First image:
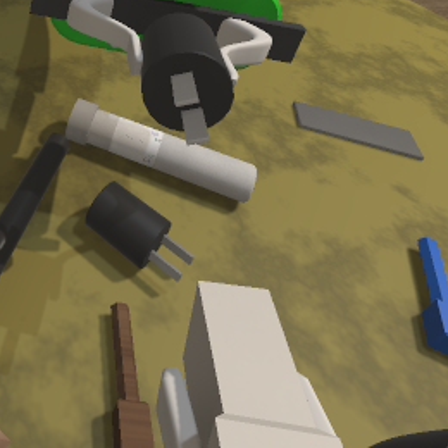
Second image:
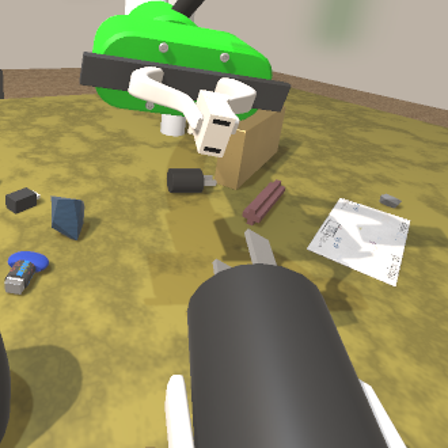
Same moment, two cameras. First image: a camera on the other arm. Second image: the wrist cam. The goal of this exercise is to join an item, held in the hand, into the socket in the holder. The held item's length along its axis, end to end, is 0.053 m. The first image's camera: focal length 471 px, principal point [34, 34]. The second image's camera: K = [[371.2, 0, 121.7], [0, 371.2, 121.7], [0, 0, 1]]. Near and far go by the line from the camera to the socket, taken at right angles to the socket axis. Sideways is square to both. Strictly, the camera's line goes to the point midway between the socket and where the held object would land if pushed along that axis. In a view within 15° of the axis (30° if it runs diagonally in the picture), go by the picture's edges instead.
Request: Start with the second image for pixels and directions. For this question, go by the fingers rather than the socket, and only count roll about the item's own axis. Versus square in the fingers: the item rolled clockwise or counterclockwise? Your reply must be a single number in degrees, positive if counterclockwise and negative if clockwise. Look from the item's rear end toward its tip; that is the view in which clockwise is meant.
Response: -30
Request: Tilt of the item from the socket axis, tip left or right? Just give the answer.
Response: Right
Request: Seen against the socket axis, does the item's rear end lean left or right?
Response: Left
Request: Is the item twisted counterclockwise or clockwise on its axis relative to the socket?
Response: Clockwise
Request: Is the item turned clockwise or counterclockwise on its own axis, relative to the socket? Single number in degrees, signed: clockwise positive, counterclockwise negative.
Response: 21
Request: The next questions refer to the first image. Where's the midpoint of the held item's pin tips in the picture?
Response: [192, 123]
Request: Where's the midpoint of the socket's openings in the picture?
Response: [223, 325]
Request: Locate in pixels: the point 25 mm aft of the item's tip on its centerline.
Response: [184, 81]
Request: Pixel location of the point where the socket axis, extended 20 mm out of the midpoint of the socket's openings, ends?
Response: [201, 229]
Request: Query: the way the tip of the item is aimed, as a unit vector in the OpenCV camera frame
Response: [-0.20, 0.36, -0.91]
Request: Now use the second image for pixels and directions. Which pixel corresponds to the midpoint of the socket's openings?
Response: [216, 136]
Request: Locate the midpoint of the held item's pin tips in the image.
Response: [239, 250]
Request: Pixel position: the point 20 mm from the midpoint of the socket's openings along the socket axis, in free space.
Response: [227, 163]
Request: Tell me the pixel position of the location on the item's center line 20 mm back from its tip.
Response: [256, 322]
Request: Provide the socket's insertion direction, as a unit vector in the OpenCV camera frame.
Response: [0.05, -0.44, 0.90]
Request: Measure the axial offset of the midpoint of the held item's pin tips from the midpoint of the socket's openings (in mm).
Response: 60.8
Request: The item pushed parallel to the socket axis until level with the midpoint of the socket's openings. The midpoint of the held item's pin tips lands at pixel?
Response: [204, 138]
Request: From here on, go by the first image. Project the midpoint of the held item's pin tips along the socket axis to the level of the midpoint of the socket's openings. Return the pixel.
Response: [252, 337]
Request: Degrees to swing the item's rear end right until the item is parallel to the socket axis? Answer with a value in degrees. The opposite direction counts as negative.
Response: -3
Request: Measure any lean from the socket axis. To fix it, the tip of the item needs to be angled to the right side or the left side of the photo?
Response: It needs to be angled to the right side.
